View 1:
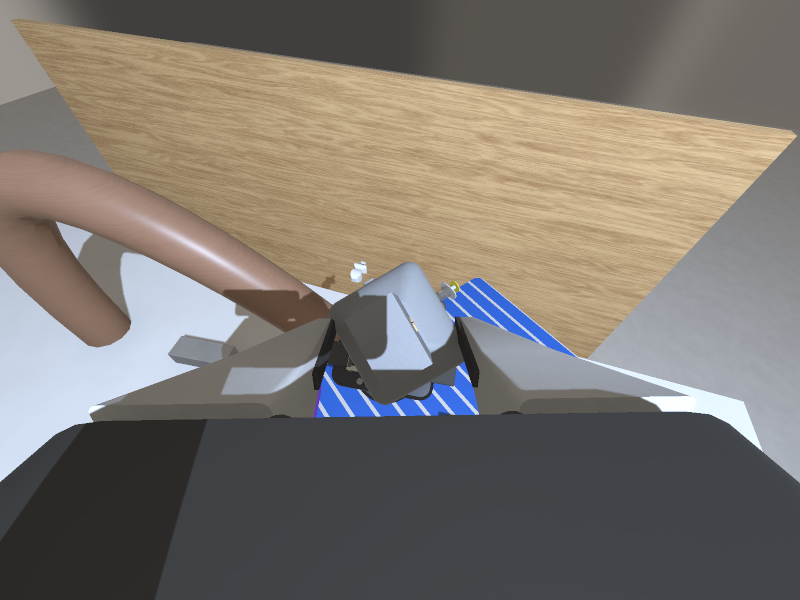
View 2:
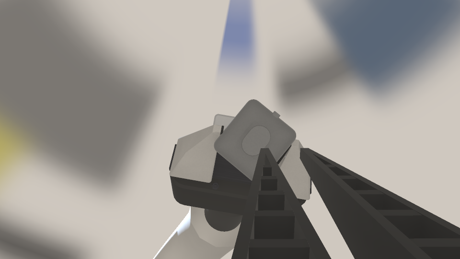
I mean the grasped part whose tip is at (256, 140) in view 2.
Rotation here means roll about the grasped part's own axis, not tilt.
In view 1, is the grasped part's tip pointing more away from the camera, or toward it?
away
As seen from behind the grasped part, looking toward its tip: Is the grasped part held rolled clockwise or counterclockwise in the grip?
counterclockwise
